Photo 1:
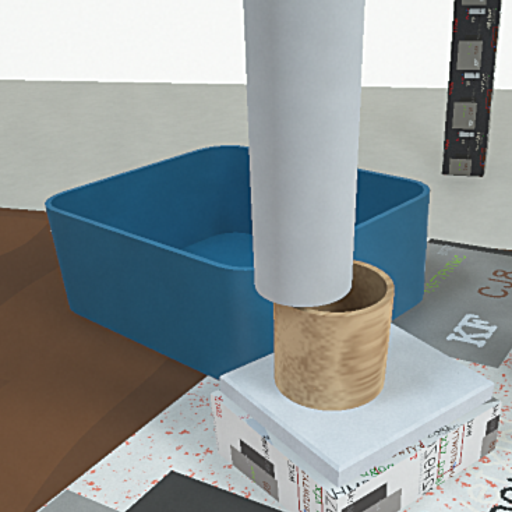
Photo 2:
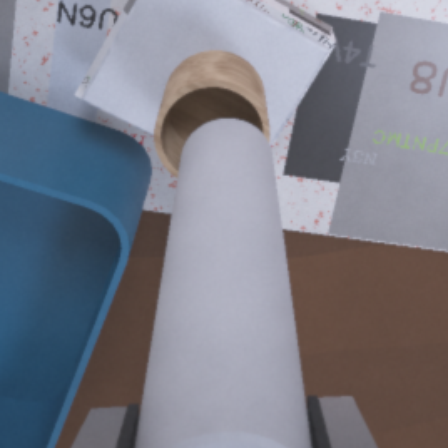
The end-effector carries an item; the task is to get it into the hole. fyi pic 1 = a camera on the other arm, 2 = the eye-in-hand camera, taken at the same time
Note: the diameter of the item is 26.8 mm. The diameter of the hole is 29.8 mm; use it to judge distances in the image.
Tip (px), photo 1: [303, 282]
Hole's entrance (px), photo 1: [333, 285]
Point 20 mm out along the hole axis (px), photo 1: [337, 216]
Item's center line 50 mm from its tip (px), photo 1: [303, 91]
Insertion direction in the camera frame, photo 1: [-0.01, 0.78, 0.63]
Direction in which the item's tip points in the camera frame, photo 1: [0.01, 0.78, 0.62]
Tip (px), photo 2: [227, 161]
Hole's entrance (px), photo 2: [212, 135]
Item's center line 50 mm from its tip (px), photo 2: [225, 262]
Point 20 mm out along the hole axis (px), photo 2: [210, 165]
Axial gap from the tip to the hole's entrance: 1.3 mm
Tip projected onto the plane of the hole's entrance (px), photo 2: [227, 159]
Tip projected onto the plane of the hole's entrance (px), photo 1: [303, 286]
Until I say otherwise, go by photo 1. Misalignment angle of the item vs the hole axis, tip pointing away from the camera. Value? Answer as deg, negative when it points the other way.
0
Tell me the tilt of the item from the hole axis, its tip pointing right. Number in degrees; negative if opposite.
1
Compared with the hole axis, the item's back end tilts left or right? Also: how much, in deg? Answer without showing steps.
Left, 1°
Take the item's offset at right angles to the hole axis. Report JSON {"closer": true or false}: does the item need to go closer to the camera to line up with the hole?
{"closer": false}
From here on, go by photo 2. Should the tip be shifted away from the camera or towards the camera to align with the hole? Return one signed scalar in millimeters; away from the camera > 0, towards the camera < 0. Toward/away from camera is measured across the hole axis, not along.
-7.4
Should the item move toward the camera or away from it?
toward
